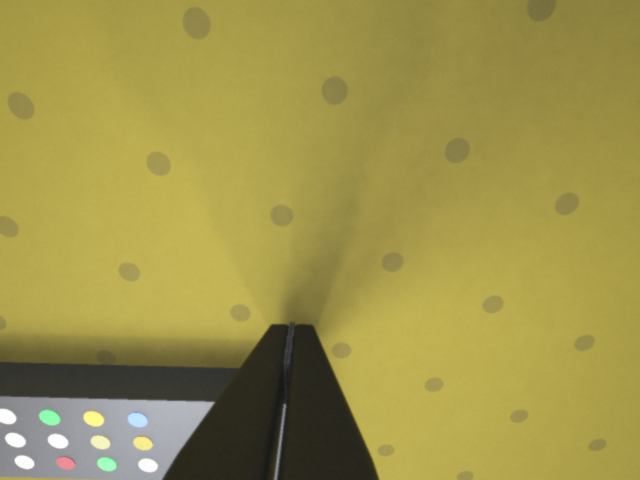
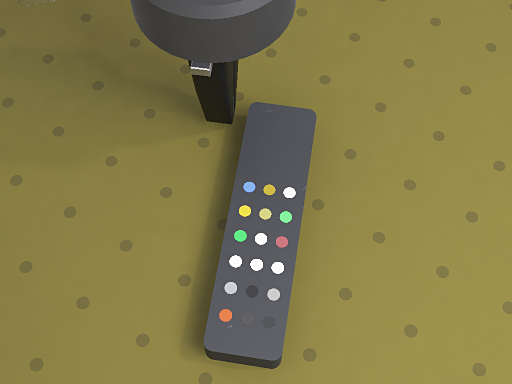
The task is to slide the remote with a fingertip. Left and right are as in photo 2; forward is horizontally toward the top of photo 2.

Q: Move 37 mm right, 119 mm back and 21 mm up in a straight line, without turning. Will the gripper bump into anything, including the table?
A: Yes
